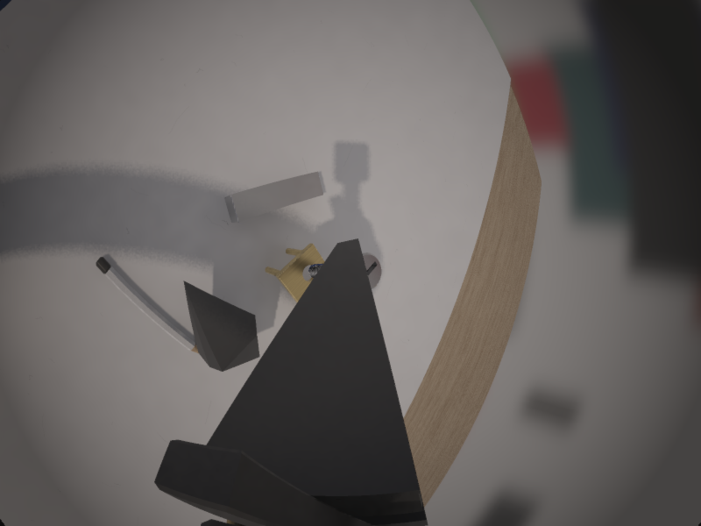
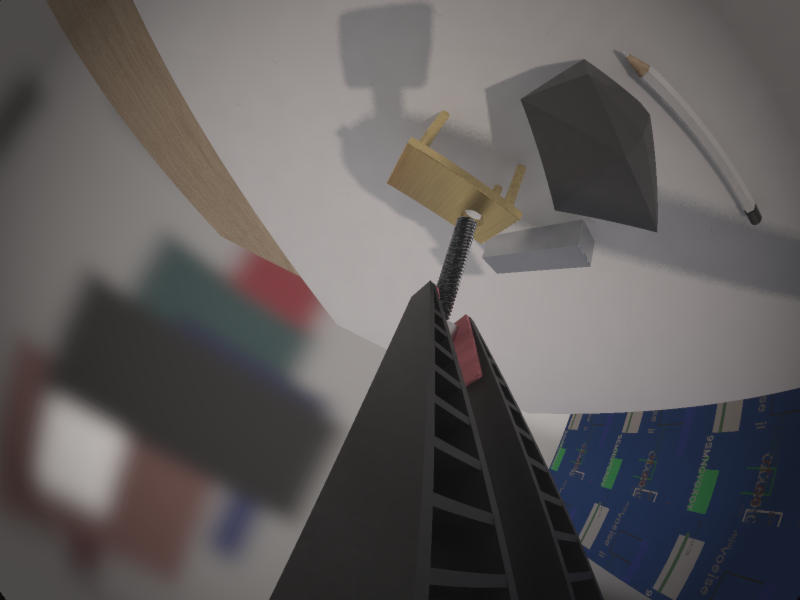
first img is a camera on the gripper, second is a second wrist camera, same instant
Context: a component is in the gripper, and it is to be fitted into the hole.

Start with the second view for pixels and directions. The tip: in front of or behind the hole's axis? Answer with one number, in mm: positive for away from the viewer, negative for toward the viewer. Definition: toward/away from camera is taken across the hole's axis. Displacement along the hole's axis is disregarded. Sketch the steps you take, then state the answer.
The second view: tip at [467, 221], hole at [472, 218]
The first view: tip at [314, 271], hole at [310, 273]
Let g be the gap along the axis, d the offset away from the second view's camera, and s the offset to the right in the second view
s ≈ -1.7 mm
In the second view it looks 2.5 mm out along the axis: 0.8 g + 0.59 d = 2.5
In the first view it looks -2.3 mm across the axis (down is positive): -0.95 d - 0.33 s = -2.3
Solving: g = 0.9 mm, d = 3.0 mm
=> 3.0
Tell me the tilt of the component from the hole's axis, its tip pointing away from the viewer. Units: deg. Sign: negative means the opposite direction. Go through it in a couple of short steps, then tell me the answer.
Tip at [467, 221]
30 mm back along its center line: [450, 278]
If it were straight, that would be at [442, 273]
The difference has a component of 2.1 px away from the viewer
At about 0.97 px/mm, that's 2.1 / 0.97 = 2.2 mm
Its back end leans asin(2.2 / 30) = 4° that way, so its tip points toward the viewer
=> -4
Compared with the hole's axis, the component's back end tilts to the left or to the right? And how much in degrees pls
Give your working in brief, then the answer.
Tip at [467, 221]
30 mm back along its center line: [450, 278]
If it were straight, that would be at [442, 273]
The difference has a component of 9.1 px to the right
At about 2.31 px/mm, that's 9.1 / 2.31 = 3.9 mm
Its back end leans asin(3.9 / 30) = 7° that way, so its tip points to the left
=> Right, 7°
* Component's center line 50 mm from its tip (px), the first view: [360, 271]
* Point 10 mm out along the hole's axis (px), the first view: [318, 275]
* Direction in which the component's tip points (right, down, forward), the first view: [-0.59, 0.03, 0.81]
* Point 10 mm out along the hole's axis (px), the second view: [465, 234]
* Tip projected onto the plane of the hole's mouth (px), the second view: [467, 220]
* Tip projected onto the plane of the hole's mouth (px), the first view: [314, 270]
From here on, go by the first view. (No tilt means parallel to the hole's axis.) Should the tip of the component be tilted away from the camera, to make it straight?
No
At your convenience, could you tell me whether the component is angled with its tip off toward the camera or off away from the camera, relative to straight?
Away
